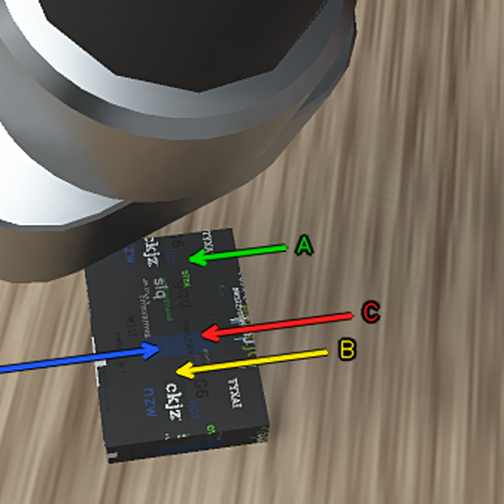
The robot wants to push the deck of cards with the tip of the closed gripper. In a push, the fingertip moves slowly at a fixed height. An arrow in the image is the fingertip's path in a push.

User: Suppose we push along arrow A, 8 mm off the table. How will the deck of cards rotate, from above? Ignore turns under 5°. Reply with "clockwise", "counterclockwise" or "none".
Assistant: counterclockwise
